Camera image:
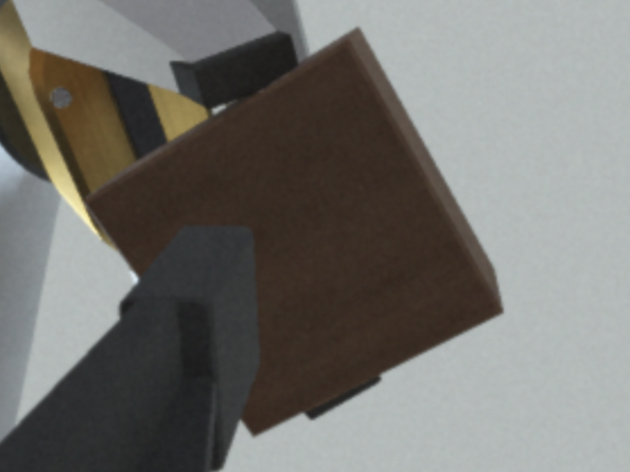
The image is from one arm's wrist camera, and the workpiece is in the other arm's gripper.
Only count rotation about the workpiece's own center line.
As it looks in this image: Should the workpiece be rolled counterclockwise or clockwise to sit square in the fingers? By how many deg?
Clockwise, 19°
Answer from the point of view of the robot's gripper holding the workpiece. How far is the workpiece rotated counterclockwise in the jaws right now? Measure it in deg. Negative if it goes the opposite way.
-19
